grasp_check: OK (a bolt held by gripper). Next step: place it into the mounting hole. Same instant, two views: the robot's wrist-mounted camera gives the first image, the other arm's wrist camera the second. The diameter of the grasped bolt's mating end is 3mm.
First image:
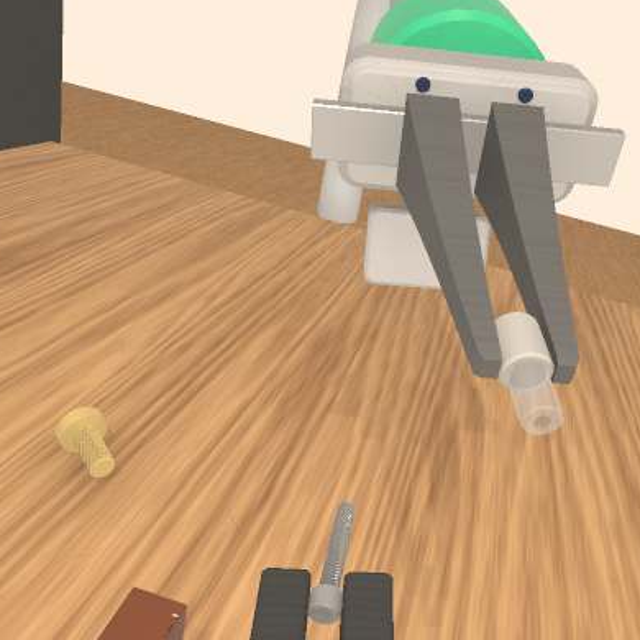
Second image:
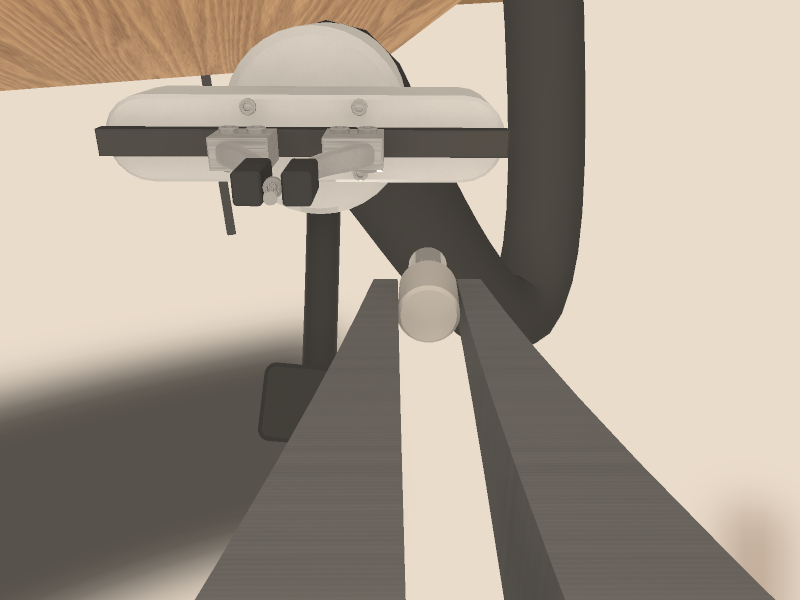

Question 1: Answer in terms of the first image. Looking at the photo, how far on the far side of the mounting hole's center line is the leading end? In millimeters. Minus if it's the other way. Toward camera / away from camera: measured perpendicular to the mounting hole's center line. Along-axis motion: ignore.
+2
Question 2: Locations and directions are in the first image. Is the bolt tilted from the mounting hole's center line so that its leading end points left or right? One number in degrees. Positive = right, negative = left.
+8
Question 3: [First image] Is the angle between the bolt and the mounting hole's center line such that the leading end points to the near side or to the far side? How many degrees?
8° to the far side
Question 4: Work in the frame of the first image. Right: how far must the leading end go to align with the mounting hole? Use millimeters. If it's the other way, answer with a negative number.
+34
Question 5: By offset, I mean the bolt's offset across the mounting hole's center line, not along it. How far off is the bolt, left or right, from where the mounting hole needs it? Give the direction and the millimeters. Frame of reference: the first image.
34 mm left
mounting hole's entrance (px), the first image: (542, 422)
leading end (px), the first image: (346, 507)
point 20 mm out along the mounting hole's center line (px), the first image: (578, 532)
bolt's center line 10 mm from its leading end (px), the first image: (334, 564)
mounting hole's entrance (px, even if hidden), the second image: (427, 264)
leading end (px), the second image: (270, 198)
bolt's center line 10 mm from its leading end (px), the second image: (272, 191)
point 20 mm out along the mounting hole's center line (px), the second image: (427, 233)
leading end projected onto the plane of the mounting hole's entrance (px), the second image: (258, 212)
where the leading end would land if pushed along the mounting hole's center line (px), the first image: (347, 454)
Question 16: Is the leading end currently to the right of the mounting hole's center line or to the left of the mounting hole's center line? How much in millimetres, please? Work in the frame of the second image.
34 mm left
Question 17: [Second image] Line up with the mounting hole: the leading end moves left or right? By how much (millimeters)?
34 mm right
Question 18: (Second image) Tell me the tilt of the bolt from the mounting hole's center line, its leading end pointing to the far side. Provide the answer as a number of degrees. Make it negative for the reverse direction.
-9
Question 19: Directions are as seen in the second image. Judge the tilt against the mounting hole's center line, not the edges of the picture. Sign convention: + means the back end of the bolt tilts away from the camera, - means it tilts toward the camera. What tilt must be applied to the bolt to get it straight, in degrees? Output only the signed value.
-9
